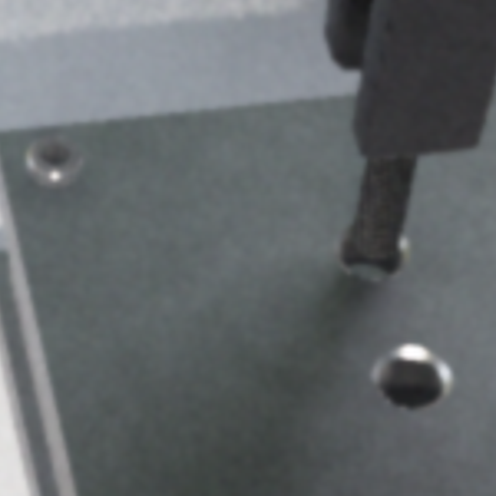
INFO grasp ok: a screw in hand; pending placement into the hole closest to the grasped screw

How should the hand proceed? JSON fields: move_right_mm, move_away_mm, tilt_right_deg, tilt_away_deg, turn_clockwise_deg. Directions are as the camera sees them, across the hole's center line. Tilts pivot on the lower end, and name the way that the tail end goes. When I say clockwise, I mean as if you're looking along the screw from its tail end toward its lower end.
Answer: {"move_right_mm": -0.2, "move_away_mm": -0.1, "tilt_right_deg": 0, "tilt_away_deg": 0, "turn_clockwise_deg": 0}
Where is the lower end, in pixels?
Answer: (375, 240)
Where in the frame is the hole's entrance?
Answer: (372, 250)
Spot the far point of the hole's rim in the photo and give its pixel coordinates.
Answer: (376, 227)
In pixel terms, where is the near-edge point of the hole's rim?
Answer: (367, 274)
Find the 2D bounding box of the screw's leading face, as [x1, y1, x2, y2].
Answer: [351, 221, 399, 259]
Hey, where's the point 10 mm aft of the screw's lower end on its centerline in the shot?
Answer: (389, 173)
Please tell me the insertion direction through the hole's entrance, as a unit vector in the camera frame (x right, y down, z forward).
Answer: [-0.02, 0.61, 0.79]
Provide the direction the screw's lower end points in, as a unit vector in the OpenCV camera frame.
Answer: [-0.02, 0.61, 0.79]
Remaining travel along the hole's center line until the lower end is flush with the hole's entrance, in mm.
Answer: 1.6 mm
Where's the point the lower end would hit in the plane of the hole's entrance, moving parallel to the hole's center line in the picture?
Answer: (373, 250)
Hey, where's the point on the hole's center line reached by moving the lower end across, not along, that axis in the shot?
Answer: (374, 240)
